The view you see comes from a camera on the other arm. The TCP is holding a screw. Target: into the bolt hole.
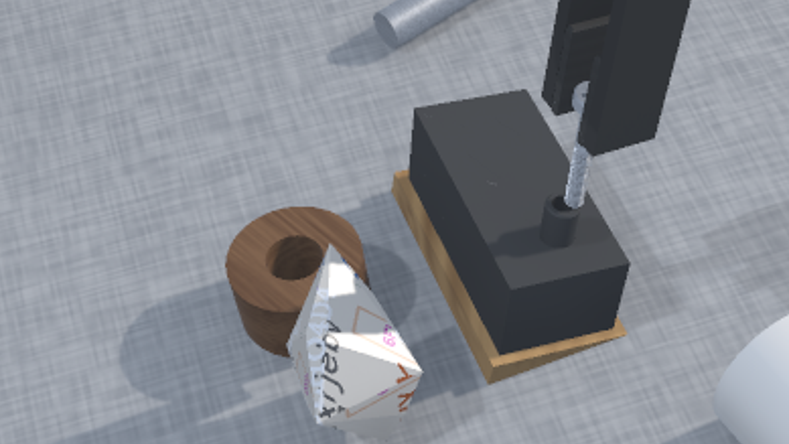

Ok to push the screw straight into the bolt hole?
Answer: Not yet. Tilt the screw's back end 3° away from the camera, pivoting on its leading end. Move the screw 0.0020 m left and 0.0012 m towards the camera. Then push it straight in.
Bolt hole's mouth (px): (563, 203)
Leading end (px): (574, 200)
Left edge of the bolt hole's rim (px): (551, 201)
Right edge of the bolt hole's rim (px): (574, 206)
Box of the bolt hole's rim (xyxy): [551, 195, 574, 212]
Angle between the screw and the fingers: 5°
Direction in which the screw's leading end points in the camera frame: [-0.12, 0.56, 0.82]
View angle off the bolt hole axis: 47°
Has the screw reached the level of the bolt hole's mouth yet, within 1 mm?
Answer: Yes
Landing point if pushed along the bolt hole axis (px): (573, 201)
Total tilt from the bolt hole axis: 3°
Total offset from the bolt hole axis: 0.0024 m
